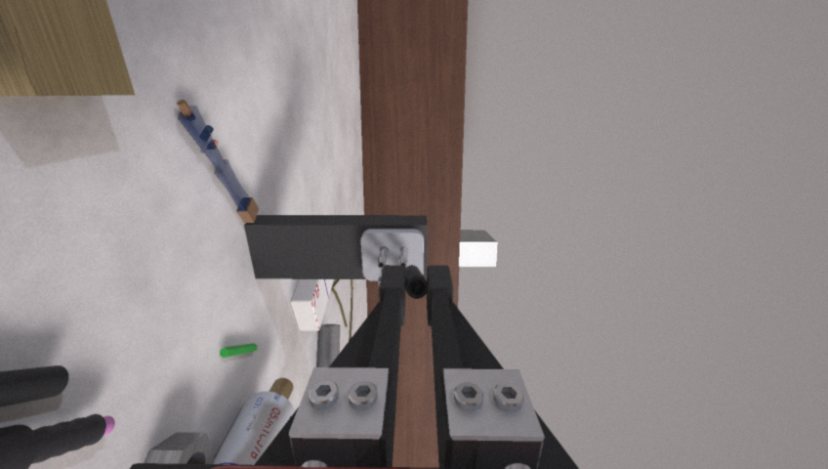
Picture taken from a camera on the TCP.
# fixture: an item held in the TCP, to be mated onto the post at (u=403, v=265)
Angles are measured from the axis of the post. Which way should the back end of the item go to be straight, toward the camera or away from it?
Away from the camera, by 24°.
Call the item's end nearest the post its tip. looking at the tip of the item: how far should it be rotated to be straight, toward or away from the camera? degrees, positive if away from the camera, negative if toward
-24°
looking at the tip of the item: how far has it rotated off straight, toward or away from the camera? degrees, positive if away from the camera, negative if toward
+24°
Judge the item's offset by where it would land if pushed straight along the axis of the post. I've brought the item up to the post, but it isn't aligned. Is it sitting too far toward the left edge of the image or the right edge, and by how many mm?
The right edge, 5.0 mm
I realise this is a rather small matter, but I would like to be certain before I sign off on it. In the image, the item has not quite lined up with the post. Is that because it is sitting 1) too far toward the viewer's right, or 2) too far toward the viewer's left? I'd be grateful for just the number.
1
